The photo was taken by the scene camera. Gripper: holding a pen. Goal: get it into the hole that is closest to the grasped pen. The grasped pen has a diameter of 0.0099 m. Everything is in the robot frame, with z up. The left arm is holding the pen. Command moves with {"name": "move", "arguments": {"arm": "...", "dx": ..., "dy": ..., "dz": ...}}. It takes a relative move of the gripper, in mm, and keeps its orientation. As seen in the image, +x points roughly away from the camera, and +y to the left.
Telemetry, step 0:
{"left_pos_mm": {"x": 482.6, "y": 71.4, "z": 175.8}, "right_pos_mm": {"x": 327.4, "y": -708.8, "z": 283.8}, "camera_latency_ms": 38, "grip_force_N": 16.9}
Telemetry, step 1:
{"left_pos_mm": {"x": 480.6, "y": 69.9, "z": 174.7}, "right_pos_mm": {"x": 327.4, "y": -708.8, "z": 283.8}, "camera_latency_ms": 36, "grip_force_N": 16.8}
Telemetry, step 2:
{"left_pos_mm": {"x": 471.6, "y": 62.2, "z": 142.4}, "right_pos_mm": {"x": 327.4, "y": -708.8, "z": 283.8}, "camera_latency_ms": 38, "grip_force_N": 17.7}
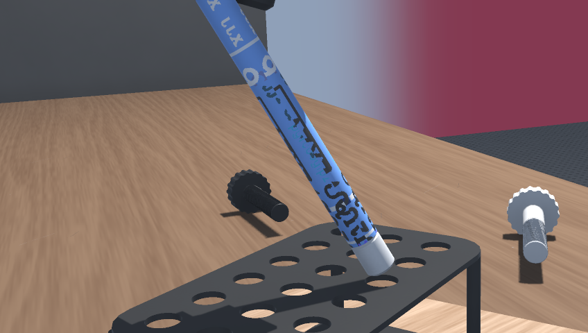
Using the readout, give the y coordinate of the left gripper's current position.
62.2 mm
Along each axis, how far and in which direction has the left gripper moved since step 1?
{"x": -9.0, "y": -7.7, "z": -32.3}
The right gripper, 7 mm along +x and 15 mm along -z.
{"name": "move", "arguments": {"arm": "right", "dx": 7.0, "dy": 0.0, "dz": -15.0}}
